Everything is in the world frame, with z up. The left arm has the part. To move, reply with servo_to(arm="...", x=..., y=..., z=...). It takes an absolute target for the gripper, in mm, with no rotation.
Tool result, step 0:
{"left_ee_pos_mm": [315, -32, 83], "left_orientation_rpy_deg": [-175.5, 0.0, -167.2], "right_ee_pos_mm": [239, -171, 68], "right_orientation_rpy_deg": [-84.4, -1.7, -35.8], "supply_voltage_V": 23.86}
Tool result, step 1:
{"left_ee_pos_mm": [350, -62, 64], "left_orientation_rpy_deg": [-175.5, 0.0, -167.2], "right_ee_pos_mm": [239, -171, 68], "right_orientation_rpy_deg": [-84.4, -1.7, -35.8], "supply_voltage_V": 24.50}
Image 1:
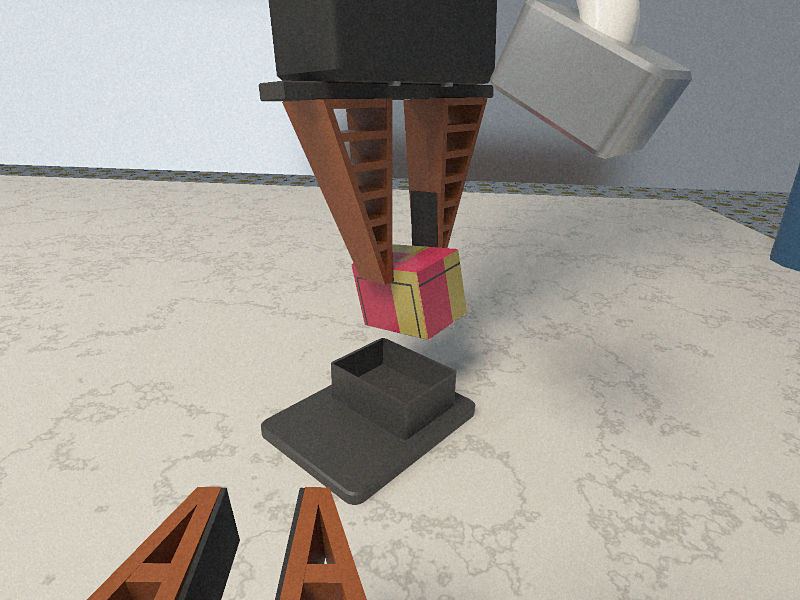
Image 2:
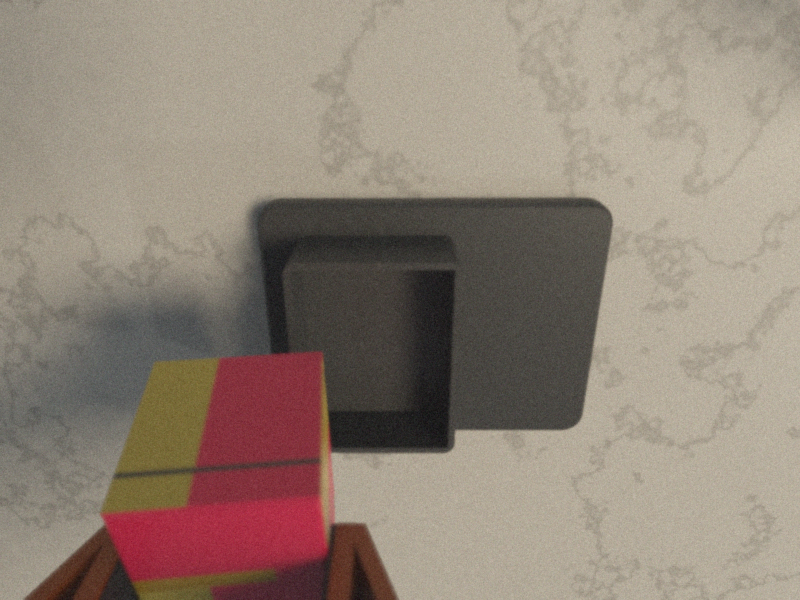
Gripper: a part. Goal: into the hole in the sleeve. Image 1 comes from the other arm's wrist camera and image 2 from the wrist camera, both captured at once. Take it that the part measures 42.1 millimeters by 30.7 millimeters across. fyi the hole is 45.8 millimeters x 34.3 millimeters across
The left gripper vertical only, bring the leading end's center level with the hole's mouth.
servo_to(arm="left", x=350, y=-62, z=50)
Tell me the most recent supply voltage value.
24.50 V
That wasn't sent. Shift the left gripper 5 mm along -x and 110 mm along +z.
servo_to(arm="left", x=345, y=-62, z=174)
